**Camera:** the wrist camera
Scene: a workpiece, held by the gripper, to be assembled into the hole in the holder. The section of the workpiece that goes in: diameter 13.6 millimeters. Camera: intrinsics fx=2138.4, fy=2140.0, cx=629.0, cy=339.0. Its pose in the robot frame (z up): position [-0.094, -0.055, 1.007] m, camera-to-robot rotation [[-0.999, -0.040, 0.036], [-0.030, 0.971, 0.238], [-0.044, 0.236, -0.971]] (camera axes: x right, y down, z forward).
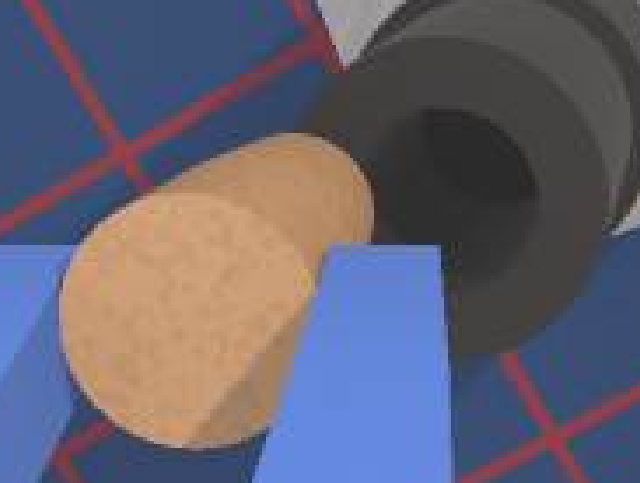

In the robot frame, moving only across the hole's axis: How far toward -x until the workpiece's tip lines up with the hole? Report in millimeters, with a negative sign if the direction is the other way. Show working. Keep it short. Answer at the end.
Move to the right ≈ 10.5 mm, along [-1.00, -0.03, 0.00]
Move toward the bottom of the picture ≈ -0.3 mm, along [-0.03, 1.00, 0.00]
x: 10.5 × -1.0 + -0.3 × -0.03 = -10.5 mm
=> 10.5
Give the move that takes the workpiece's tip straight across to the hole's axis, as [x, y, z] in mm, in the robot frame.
[-10.5, -0.7, 0.0]
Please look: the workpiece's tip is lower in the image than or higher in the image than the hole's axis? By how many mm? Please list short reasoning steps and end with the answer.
Tip at [294, 212], hole at [444, 202]
Gap along the axis ≈ 2.6 mm
Pushed straight in, it lands at [301, 205]
Its miss has a component of 4.7 px toward the bottom of the picture
Scale that way ≈ 13.49 px/mm
Offset = 4.7 / 13.49 = 0.3 mm
=> 0.3 mm lower
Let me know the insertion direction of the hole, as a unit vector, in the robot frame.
[0.00, 0.00, -1.00]
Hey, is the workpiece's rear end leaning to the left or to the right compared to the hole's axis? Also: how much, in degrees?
3 degrees right
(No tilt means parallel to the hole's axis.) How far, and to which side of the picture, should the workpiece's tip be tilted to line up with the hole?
3° to the right
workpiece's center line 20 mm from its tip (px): [245, 263]
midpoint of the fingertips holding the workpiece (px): [217, 292]
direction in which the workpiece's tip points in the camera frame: [0.00, -0.22, 0.98]
